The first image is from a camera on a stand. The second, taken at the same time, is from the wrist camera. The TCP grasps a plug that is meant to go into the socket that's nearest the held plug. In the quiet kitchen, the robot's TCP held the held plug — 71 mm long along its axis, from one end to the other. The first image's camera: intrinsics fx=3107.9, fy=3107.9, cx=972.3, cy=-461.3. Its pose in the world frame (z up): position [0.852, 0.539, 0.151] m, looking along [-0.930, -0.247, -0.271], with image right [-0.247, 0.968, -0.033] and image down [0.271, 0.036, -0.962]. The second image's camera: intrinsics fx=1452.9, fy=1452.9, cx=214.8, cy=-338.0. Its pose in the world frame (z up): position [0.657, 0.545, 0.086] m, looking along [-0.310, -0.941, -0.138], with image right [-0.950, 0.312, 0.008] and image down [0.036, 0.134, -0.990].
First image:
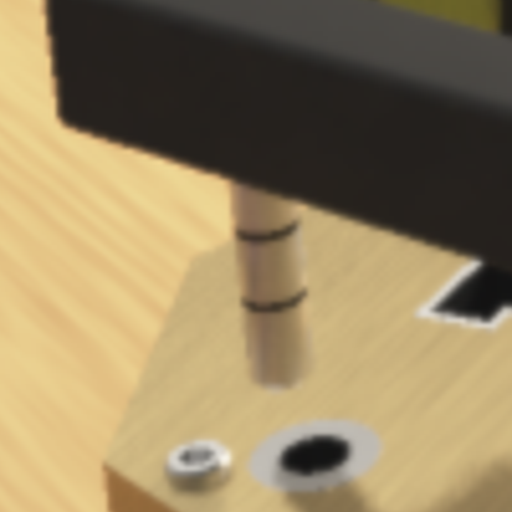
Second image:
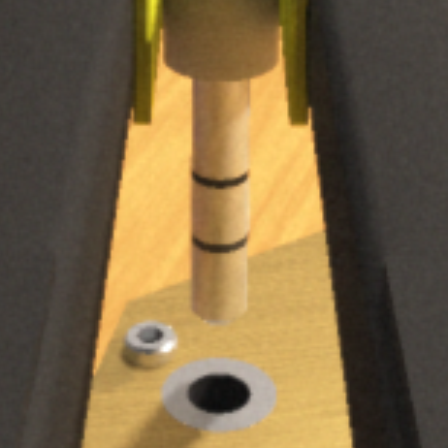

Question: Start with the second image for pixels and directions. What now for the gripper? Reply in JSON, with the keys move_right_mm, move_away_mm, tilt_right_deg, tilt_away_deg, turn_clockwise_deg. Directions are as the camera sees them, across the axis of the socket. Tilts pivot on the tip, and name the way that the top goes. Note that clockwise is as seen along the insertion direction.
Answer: {"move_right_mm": 0.1, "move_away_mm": -3.3, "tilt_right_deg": 0, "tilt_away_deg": 0, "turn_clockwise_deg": 0}
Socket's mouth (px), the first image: (315, 455)
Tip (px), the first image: (283, 379)
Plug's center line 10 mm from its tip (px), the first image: (273, 287)
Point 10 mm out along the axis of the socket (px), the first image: (306, 364)
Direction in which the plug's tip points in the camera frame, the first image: [0.03, 0.96, 0.27]
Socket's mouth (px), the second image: (219, 393)
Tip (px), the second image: (218, 313)
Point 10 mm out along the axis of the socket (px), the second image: (219, 309)
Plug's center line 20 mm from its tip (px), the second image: (220, 144)
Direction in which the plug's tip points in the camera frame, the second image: [-0.01, 0.99, 0.14]
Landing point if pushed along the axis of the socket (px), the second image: (218, 374)
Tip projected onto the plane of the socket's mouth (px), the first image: (290, 446)
